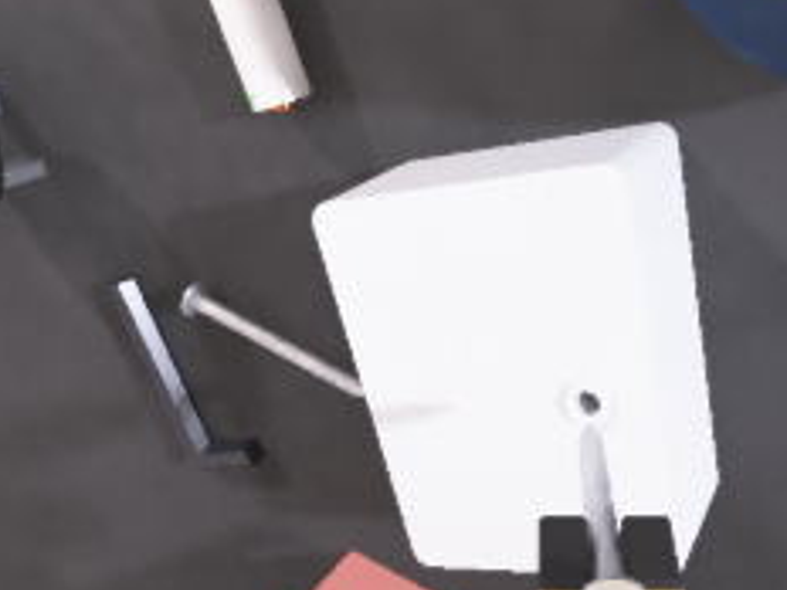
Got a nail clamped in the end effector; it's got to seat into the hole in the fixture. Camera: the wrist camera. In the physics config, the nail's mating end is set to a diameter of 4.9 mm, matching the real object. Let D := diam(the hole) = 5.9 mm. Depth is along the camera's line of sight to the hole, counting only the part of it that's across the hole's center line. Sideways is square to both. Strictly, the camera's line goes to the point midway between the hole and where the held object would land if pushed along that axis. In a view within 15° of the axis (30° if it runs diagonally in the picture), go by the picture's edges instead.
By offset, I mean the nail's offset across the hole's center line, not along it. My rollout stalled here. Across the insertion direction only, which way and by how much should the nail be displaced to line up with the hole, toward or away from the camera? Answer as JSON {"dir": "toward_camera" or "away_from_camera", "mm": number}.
{"dir": "away_from_camera", "mm": 7}

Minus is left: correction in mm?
-3 mm

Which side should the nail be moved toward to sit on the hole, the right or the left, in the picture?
left

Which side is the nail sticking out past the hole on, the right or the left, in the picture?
right

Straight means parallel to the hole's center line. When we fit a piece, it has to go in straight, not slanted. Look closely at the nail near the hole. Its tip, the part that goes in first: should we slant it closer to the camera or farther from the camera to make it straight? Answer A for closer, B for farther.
A

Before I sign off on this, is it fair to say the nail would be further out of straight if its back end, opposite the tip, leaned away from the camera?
No

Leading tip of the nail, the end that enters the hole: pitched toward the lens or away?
Away

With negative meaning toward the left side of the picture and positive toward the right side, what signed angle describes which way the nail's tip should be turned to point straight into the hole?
+16°

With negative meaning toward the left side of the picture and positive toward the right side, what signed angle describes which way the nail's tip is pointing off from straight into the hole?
-16°

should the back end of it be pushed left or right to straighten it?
left
